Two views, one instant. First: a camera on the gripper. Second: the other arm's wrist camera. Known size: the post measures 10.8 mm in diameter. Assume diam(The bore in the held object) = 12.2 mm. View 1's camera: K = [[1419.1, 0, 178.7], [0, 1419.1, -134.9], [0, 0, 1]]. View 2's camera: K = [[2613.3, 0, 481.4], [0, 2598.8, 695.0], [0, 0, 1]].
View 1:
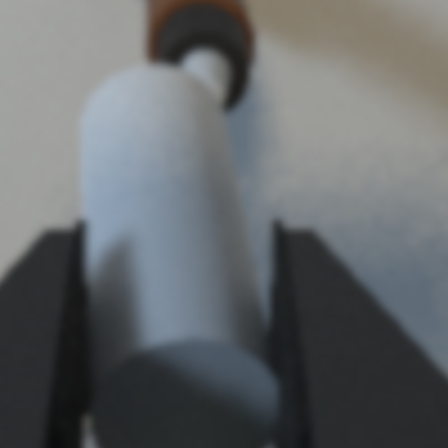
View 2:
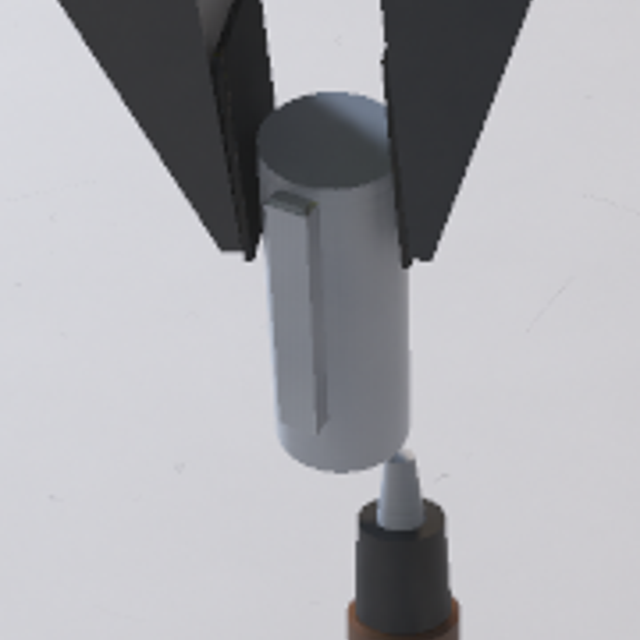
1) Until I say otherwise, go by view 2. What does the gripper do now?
Tilt the held object's rear end 16° to the far side, pivoting on its leading end. Shift the held object 6 mm right and 1 mm to the far side. Then guide it straight on.

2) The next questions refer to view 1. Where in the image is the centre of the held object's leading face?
(152, 126)

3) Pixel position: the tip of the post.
(208, 96)

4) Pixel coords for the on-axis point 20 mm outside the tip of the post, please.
(217, 160)

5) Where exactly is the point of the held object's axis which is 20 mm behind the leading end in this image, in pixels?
(167, 255)

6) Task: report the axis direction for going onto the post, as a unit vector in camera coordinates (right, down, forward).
[-0.02, -0.12, 0.99]

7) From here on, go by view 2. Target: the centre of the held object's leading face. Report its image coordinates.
(343, 426)

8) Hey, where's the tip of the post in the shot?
(399, 455)

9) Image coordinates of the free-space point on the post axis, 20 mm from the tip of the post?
(395, 288)

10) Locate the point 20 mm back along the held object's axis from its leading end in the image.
(337, 286)

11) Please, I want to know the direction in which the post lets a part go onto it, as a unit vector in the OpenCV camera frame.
[0.00, 0.81, 0.59]

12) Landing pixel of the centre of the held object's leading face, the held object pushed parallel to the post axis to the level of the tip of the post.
(344, 460)

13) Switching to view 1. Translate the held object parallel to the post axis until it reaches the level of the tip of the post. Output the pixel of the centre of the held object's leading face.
(152, 113)

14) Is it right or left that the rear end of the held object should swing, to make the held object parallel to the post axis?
Left

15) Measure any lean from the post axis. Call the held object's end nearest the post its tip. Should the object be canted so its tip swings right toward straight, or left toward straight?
Right
